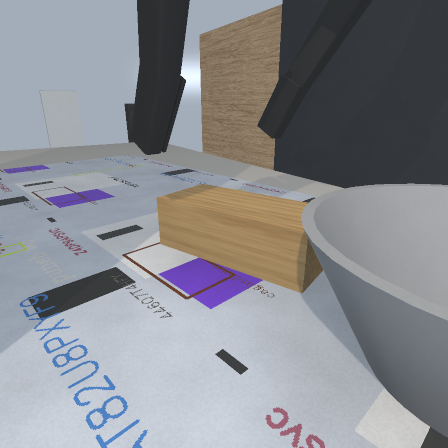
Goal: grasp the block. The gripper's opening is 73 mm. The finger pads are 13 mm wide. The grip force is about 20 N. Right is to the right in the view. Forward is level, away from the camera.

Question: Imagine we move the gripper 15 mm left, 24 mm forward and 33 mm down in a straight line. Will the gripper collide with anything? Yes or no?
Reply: No
